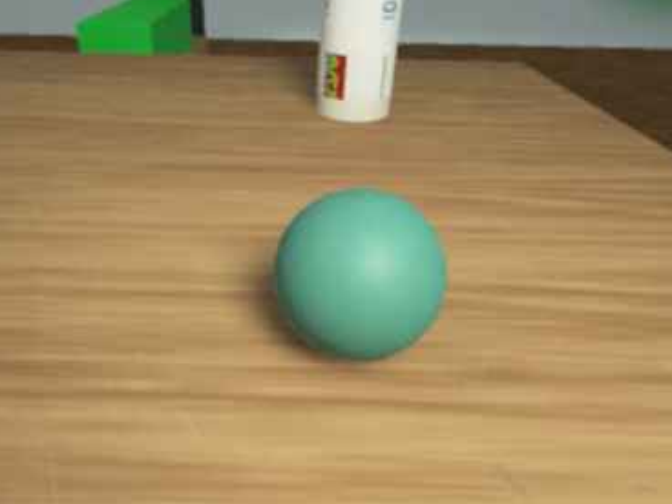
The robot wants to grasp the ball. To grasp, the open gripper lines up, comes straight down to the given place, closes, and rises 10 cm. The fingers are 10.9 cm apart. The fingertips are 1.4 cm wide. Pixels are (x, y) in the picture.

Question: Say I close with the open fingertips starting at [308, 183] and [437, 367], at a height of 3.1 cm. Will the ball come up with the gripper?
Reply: Yes
